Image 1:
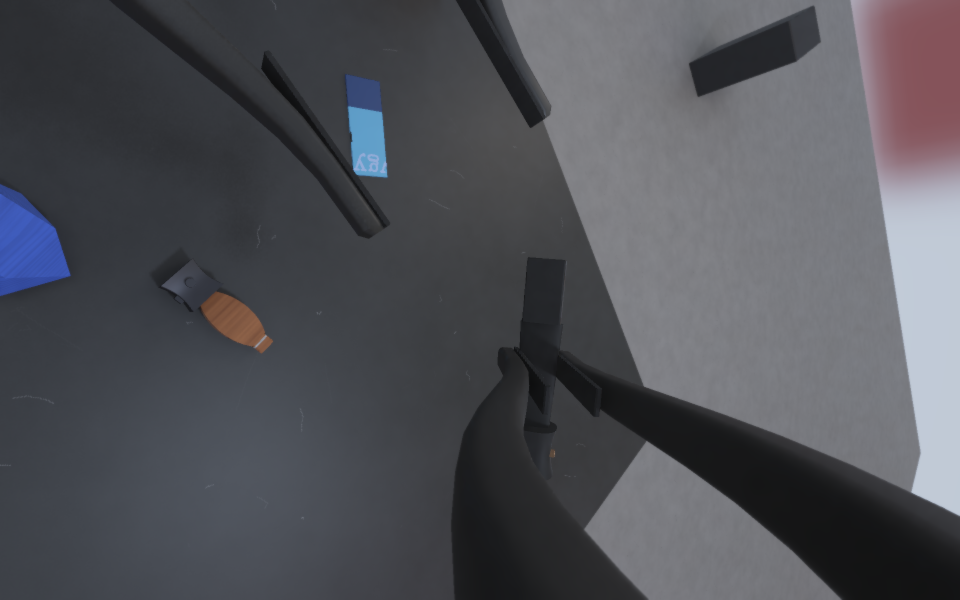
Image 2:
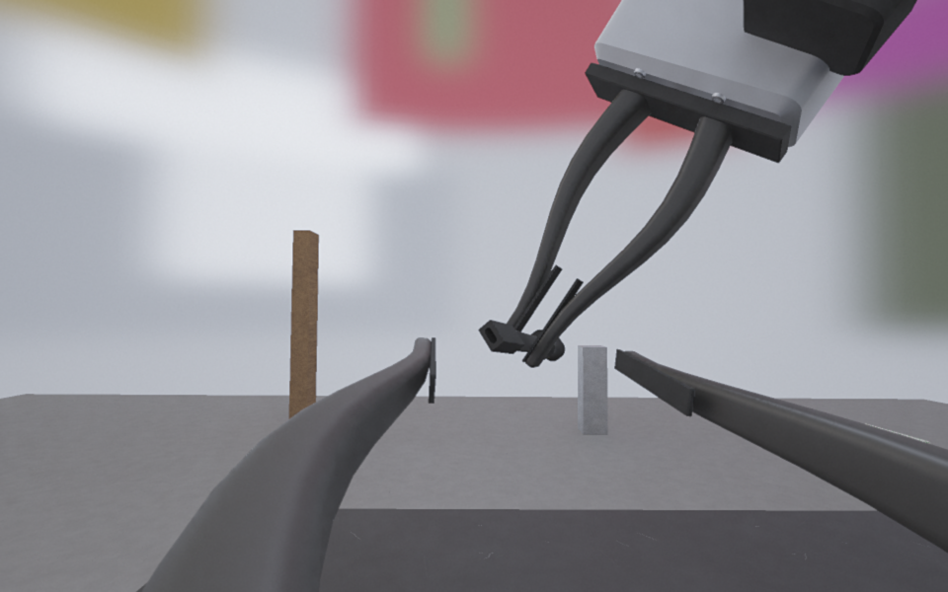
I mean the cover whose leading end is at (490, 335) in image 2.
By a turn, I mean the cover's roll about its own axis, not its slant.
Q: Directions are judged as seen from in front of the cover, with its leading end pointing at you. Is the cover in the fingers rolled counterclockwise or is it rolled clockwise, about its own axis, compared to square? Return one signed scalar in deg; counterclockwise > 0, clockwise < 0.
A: -18
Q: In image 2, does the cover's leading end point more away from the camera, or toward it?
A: Toward
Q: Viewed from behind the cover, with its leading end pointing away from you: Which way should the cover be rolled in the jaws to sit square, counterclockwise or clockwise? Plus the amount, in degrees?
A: 18° clockwise
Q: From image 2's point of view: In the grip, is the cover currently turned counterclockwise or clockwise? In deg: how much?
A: 18° clockwise
